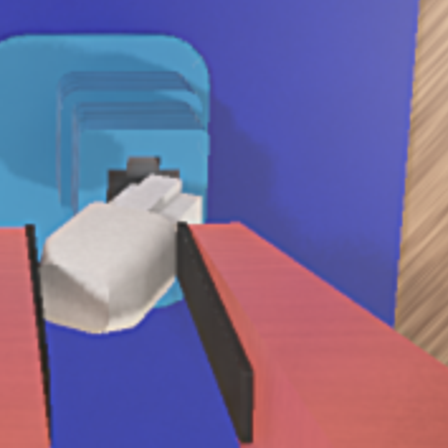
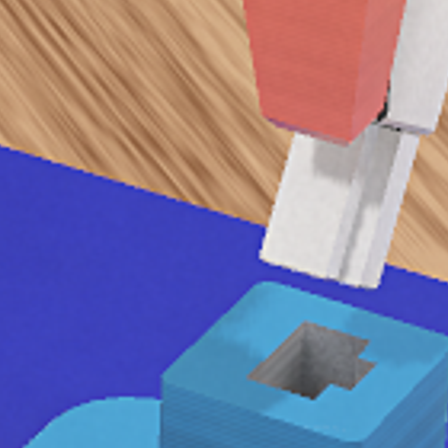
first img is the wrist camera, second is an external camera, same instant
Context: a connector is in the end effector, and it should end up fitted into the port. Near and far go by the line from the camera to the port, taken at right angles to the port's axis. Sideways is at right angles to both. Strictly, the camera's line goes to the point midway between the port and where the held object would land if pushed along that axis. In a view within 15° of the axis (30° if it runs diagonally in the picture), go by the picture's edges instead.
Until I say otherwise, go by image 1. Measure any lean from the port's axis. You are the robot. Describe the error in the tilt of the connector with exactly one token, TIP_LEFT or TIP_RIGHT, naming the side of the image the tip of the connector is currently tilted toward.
TIP_RIGHT
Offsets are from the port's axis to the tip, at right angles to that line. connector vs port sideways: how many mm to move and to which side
2.3 mm, left
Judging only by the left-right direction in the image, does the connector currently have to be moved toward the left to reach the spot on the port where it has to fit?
Yes
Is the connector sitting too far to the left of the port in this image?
No
